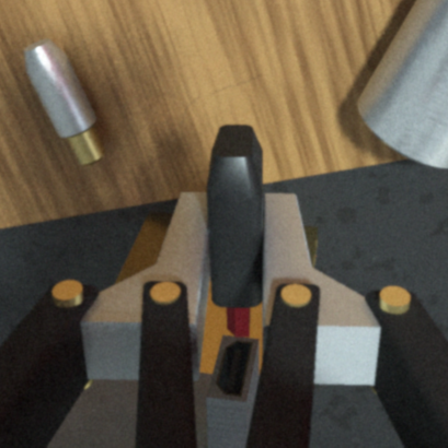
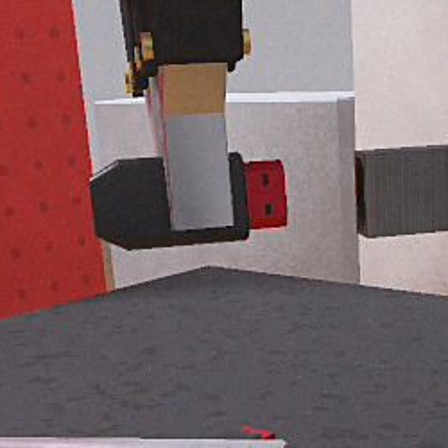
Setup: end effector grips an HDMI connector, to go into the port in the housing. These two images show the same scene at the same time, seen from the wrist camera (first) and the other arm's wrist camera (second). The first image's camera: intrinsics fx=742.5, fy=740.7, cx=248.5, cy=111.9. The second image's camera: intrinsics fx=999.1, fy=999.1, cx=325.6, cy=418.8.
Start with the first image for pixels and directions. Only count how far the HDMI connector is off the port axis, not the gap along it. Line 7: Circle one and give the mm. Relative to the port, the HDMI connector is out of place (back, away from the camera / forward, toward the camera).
Forward, toward the camera, 1.6 mm
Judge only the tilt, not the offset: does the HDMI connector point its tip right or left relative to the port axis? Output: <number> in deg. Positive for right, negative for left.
+1
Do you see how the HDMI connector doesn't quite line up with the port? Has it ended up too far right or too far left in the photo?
It's ended up too far right.
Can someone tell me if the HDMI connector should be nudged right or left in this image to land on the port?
It should be nudged left.
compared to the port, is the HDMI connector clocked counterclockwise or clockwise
counterclockwise
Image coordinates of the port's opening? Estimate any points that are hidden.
[233, 366]
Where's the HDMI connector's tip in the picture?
[239, 312]
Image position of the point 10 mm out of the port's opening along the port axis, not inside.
[233, 331]
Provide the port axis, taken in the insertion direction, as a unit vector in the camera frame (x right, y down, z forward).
[0.00, 0.89, 0.46]
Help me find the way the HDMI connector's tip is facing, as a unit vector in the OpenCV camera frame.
[0.01, 0.89, 0.46]
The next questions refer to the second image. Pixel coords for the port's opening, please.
[360, 194]
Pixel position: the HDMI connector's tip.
[283, 193]
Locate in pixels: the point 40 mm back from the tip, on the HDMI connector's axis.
[93, 207]
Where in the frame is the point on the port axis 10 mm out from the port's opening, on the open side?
[316, 198]
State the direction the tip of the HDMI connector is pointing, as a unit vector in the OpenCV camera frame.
[0.96, -0.13, 0.25]
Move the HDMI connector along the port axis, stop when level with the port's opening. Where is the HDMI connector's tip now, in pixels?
[358, 187]
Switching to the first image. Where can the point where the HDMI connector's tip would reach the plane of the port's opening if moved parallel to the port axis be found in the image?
[239, 372]
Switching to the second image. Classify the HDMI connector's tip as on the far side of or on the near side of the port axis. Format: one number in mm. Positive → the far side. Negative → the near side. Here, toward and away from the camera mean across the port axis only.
+1.3
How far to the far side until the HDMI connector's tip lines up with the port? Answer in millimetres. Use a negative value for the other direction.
-1.3
